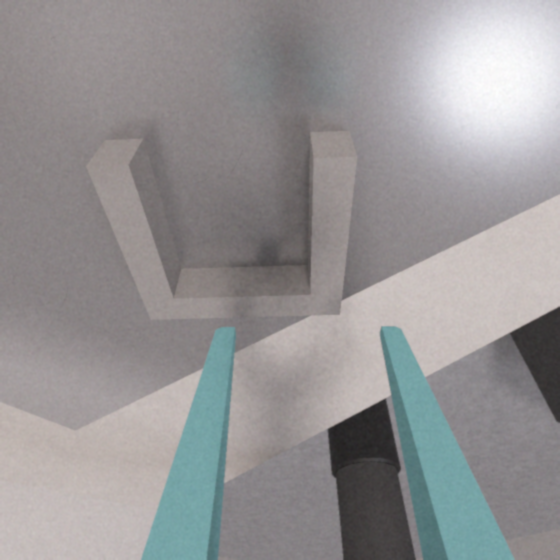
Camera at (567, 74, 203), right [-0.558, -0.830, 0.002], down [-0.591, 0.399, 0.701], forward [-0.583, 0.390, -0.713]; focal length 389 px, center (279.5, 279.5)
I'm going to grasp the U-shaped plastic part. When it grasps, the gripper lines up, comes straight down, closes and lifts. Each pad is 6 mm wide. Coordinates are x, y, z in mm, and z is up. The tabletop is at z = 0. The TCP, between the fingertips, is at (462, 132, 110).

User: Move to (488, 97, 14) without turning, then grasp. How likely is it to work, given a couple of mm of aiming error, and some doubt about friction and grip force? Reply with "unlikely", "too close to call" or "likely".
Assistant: unlikely

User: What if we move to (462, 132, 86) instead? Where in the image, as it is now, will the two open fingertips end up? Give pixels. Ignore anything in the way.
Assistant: (240, 286) and (370, 285)

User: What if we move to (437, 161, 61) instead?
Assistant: (228, 301) and (331, 301)

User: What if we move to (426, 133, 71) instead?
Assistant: (283, 307) and (392, 306)

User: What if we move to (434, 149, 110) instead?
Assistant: (243, 376) and (368, 375)
